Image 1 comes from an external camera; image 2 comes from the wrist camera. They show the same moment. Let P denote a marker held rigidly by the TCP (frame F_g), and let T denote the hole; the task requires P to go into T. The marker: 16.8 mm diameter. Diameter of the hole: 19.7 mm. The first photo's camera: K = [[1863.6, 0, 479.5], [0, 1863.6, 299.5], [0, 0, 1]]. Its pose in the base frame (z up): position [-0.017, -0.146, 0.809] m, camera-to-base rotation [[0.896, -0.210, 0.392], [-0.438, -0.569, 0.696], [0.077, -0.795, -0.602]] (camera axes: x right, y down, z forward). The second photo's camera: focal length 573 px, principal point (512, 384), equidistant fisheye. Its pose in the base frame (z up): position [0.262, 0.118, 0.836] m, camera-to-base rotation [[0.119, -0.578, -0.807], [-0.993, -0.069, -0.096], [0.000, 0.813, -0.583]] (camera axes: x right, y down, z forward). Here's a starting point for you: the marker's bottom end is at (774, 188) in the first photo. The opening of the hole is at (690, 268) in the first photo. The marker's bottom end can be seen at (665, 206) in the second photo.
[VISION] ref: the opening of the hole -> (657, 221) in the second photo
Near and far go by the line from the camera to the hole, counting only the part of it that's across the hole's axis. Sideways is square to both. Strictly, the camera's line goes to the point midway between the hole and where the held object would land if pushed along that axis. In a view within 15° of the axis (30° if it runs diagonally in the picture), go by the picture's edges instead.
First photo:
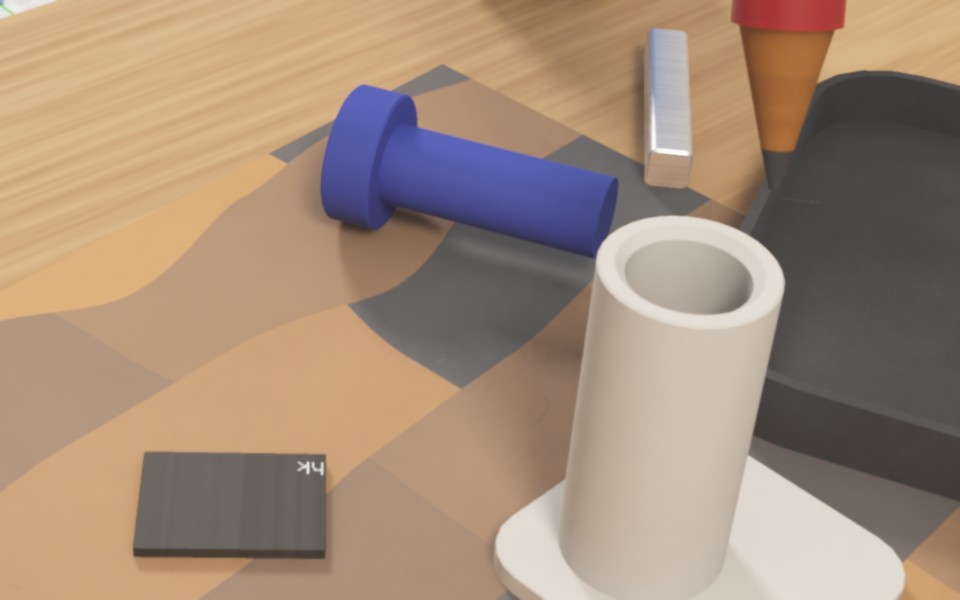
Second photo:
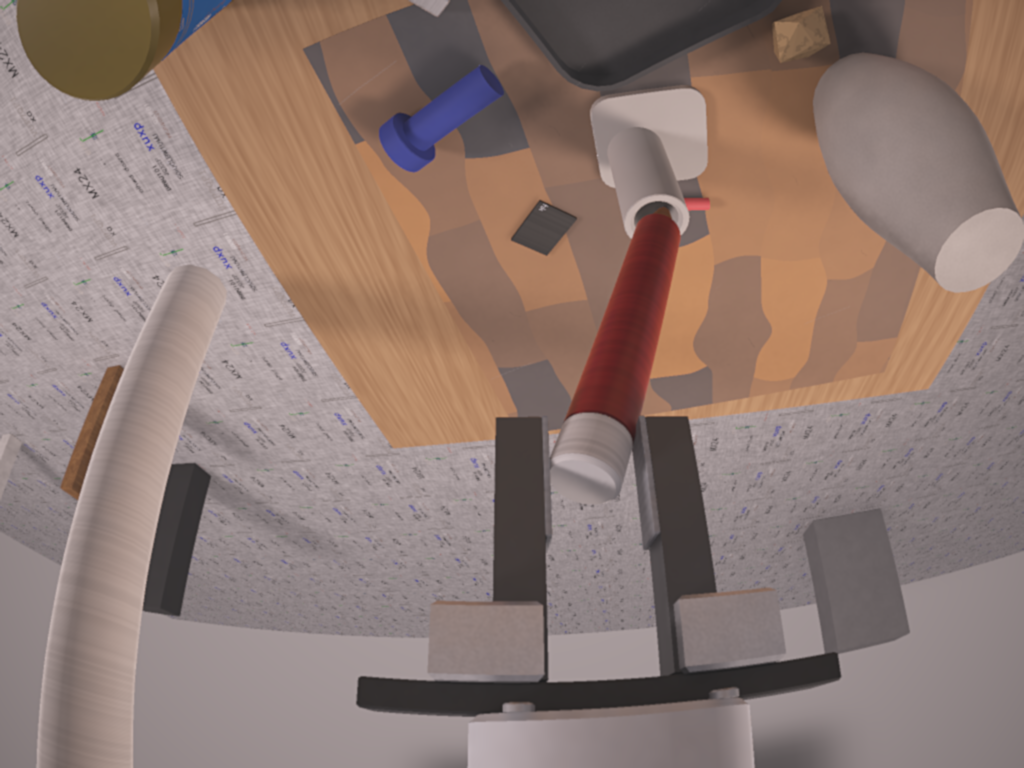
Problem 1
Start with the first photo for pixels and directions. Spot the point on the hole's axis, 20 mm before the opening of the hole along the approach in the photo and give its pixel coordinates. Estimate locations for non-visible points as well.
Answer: (710, 157)
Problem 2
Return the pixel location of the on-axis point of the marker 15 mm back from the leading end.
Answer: (781, 91)
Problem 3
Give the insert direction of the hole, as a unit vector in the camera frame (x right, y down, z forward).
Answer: [-0.08, 0.80, 0.60]
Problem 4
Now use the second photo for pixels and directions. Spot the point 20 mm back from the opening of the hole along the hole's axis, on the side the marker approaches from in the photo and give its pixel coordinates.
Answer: (665, 252)
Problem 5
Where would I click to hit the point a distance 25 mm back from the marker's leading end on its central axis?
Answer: (657, 234)
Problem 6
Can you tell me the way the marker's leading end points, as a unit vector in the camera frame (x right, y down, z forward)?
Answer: [0.33, -0.66, 0.68]
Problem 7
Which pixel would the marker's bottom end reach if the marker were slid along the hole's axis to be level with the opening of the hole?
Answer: (661, 192)
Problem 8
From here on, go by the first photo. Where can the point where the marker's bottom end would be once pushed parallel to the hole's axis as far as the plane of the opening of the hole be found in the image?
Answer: (763, 238)
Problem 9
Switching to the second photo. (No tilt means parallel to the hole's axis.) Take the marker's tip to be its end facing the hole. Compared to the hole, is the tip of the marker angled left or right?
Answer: Right.
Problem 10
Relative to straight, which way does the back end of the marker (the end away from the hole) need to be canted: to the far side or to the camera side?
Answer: Far side
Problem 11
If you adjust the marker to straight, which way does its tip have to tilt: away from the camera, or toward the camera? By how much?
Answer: Toward the camera, 17 degrees
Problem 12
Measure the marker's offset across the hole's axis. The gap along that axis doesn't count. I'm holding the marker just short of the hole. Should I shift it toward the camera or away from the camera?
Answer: I should shift it away from the camera.
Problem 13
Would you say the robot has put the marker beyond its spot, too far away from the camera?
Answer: No
